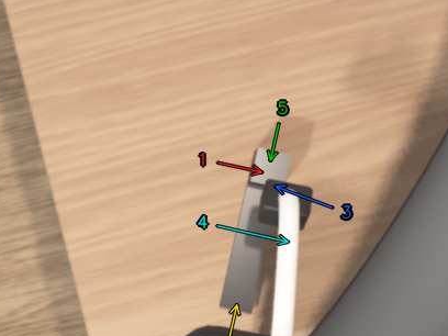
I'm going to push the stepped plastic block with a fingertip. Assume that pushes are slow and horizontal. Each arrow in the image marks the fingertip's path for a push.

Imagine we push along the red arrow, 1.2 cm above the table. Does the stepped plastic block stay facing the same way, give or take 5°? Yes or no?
No
